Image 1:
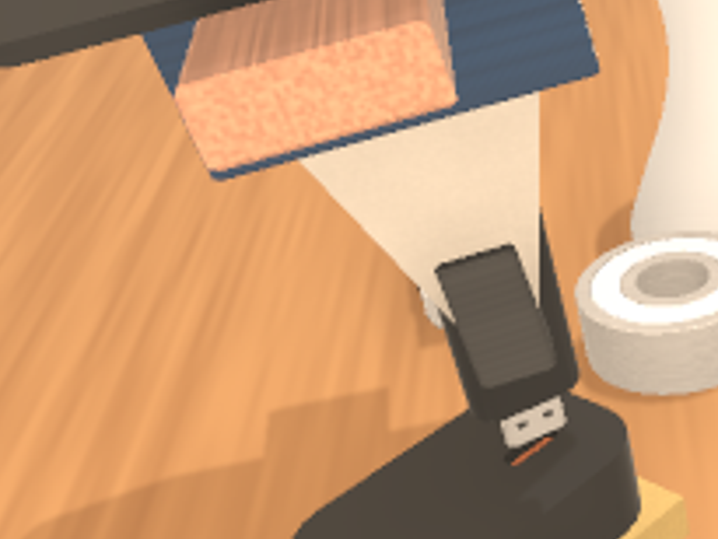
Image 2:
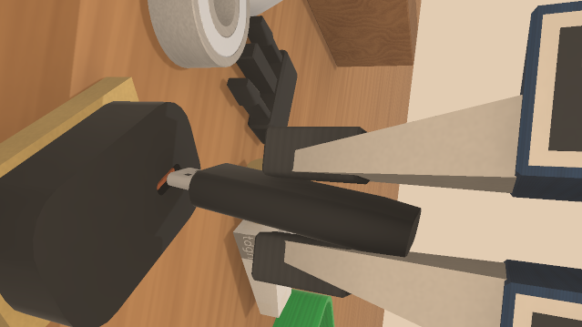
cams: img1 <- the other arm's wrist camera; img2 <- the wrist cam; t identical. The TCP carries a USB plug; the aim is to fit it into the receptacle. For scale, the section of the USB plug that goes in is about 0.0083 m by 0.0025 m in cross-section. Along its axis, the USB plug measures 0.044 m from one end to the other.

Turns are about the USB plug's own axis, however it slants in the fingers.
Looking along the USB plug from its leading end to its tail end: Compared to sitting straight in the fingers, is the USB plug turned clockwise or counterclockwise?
clockwise

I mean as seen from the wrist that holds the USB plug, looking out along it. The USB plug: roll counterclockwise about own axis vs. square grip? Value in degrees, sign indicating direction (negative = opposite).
16

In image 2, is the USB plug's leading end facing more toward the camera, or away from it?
away
